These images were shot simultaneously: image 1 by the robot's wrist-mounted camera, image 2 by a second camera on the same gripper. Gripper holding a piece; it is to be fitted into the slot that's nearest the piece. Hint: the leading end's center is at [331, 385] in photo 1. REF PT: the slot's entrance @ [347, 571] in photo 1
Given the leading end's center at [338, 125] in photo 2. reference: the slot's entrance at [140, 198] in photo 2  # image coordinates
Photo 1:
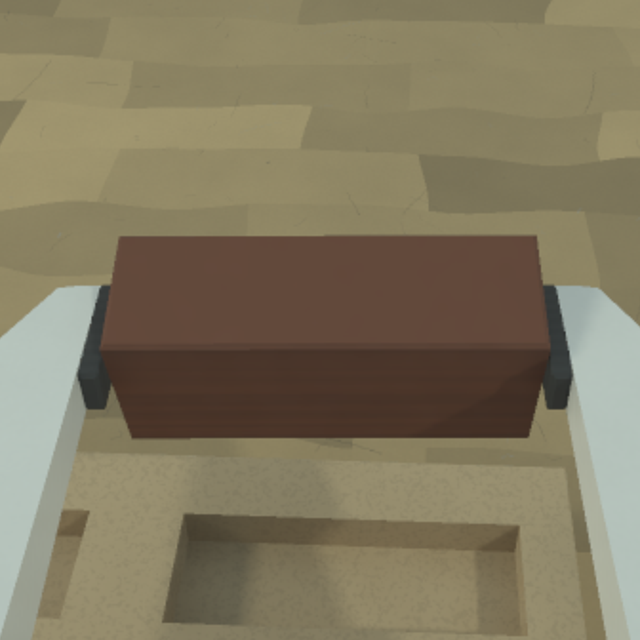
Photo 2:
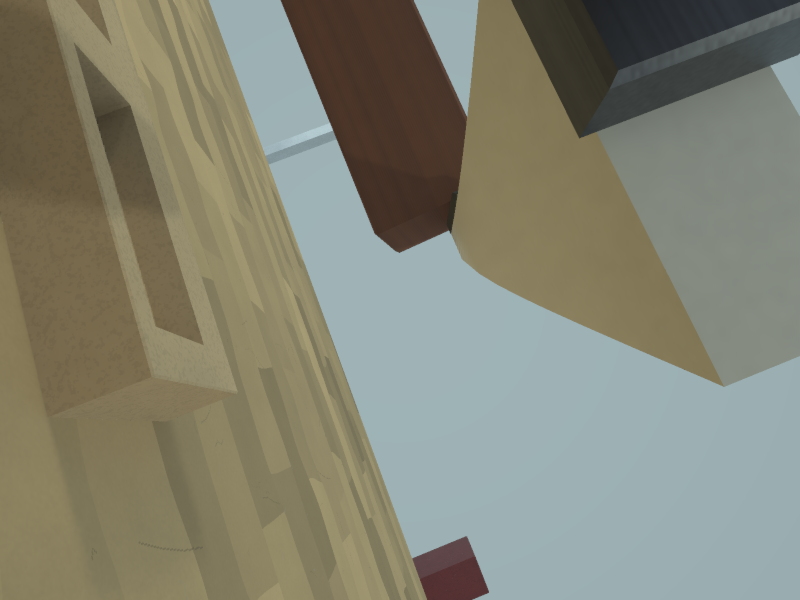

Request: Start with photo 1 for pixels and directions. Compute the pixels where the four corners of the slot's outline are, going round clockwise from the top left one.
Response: [183, 513], [519, 525], [528, 636], [161, 622]
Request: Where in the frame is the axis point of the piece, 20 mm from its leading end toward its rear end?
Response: [326, 297]
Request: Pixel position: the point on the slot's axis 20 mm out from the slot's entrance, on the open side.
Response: [346, 491]
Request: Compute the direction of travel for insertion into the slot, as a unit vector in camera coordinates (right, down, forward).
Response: [0.00, 0.74, 0.67]
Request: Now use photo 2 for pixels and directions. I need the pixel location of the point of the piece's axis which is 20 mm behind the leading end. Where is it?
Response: [433, 78]
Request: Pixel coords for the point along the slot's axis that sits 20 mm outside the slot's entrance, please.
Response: [245, 159]
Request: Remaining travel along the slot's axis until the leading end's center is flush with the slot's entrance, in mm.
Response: 38 mm
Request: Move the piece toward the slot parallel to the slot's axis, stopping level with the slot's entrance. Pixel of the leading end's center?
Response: [147, 196]
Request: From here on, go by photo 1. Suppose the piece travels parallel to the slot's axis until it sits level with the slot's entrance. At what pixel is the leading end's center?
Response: [336, 552]
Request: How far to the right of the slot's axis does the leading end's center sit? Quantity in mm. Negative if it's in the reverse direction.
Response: -2
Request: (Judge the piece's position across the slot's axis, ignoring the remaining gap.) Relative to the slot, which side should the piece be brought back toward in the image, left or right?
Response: Right
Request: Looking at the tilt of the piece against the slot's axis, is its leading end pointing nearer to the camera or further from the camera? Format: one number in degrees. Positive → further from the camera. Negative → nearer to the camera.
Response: 12
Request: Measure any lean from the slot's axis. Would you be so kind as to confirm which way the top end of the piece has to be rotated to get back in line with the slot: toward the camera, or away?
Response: Away
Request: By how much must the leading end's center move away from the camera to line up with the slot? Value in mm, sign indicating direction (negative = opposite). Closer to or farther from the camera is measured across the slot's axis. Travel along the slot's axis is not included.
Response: -4
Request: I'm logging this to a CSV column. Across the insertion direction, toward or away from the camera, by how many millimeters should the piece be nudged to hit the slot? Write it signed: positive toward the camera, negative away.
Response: 4
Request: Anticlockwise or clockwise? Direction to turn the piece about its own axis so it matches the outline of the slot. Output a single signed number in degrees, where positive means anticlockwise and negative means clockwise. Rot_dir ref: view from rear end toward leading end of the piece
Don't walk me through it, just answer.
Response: -2
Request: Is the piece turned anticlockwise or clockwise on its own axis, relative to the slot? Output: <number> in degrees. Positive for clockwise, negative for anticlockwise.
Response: -2
